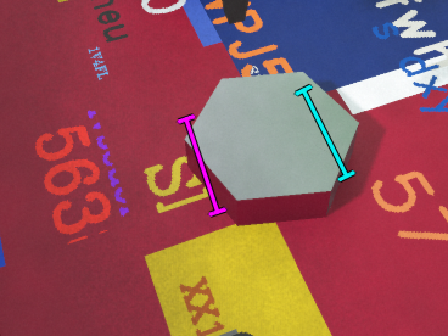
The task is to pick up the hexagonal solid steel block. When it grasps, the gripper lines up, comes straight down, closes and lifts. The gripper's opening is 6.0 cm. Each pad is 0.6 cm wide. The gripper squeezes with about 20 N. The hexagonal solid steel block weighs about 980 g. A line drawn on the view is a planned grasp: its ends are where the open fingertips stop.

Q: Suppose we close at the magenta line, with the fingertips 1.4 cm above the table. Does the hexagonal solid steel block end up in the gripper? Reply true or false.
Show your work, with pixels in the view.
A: Open fingertips: [186, 119] and [217, 211]
Way in: clear.
The fingers overlap it by 1.0 cm from their tips.
They meet a corner or a slope.
That's too steep for friction to hold.
Answer: false
